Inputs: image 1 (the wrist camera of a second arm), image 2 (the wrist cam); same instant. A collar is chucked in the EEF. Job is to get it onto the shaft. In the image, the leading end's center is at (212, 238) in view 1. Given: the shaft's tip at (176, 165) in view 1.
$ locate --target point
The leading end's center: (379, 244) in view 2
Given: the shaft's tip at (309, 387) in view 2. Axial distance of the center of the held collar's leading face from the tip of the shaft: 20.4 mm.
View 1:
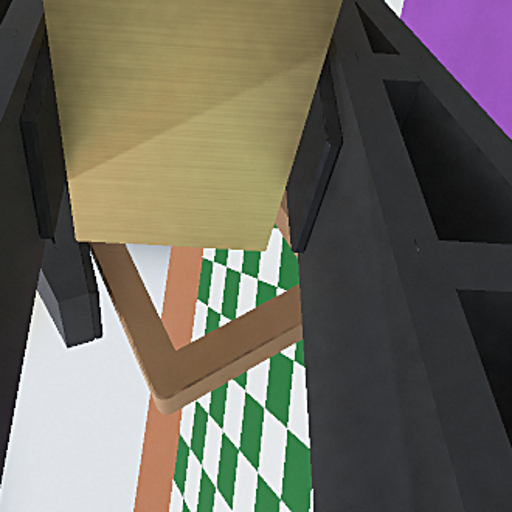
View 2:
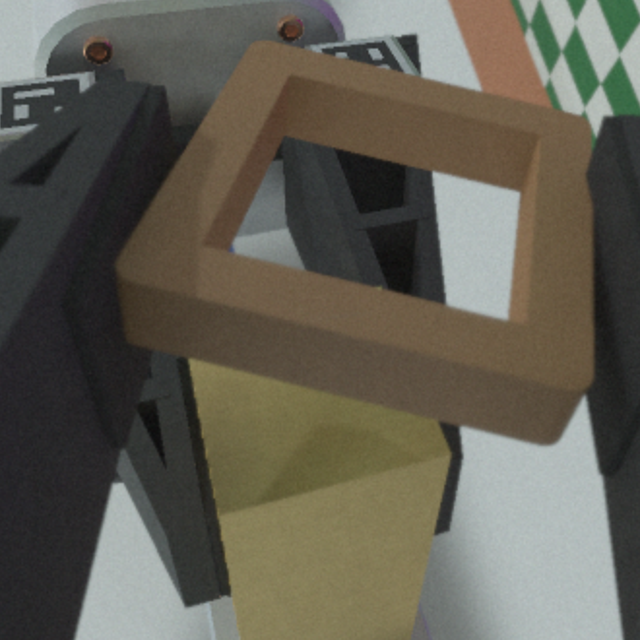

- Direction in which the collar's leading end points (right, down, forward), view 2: [-0.16, 0.72, 0.68]
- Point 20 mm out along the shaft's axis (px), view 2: (308, 260)
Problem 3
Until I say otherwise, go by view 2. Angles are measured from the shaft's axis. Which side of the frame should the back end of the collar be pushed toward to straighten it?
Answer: Left
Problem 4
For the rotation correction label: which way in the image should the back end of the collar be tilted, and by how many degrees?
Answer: Left, 6°
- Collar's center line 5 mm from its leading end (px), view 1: (213, 253)
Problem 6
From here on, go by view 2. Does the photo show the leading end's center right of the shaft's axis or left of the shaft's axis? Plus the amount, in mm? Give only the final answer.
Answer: Right, 6.4 mm
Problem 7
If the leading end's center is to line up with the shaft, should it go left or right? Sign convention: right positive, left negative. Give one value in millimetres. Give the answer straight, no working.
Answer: -6.4
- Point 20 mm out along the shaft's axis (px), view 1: (170, 235)
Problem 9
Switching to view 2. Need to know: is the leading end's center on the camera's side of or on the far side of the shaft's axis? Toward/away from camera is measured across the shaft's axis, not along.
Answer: Far side
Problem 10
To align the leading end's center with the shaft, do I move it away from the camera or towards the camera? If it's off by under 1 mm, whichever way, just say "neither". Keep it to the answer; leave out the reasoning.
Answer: Towards
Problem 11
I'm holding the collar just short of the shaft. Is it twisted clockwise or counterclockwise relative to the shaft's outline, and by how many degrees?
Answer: Clockwise, 29 degrees.
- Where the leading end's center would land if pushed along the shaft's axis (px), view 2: (369, 373)
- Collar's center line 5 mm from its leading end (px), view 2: (387, 204)
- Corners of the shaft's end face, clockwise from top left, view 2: (182, 326), (380, 286), (451, 454), (219, 515)
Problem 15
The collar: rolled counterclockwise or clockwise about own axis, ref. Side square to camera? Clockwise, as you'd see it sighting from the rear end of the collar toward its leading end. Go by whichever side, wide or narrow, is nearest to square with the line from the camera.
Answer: Clockwise
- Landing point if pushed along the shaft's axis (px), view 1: (224, 168)
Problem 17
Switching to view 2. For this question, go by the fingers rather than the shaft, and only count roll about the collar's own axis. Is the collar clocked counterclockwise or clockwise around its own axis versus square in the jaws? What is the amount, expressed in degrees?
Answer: Clockwise, 9°
